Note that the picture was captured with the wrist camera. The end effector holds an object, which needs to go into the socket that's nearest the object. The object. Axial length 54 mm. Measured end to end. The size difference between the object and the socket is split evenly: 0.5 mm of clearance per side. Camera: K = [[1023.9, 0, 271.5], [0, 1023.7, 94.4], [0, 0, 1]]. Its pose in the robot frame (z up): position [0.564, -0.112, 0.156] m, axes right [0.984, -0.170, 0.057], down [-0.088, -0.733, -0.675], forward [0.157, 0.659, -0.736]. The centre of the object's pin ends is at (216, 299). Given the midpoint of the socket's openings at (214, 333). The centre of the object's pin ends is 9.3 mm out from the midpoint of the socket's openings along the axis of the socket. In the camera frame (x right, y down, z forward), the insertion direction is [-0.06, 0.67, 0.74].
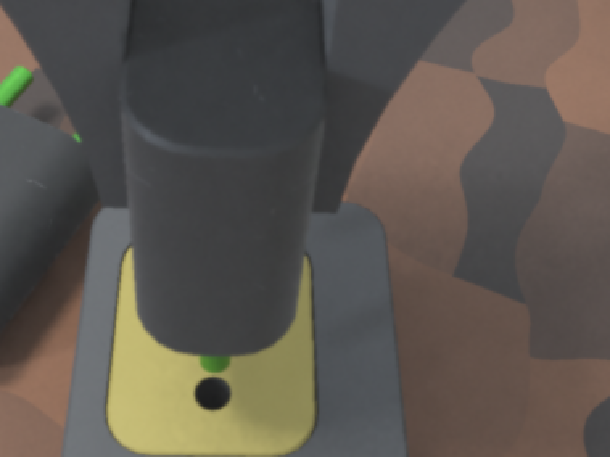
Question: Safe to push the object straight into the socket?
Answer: Yes. It's lined up and straight, so guide it straight in.
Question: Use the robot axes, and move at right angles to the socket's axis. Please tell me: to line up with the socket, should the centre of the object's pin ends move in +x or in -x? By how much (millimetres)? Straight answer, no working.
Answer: -x, 0.2 mm
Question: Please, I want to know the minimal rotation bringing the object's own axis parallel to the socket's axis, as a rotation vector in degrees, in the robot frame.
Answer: [0, 0, 0]
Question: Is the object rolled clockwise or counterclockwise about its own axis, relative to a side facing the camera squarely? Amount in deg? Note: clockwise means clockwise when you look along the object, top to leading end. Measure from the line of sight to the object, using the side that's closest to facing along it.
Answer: Counterclockwise, 0.2°
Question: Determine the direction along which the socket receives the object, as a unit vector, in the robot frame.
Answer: [0.00, 0.00, -1.00]
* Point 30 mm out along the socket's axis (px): (218, 215)
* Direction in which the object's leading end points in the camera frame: [-0.06, 0.67, 0.74]
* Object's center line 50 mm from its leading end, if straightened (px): (224, 52)
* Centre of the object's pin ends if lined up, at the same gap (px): (215, 301)
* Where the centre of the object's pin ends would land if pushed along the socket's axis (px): (215, 332)
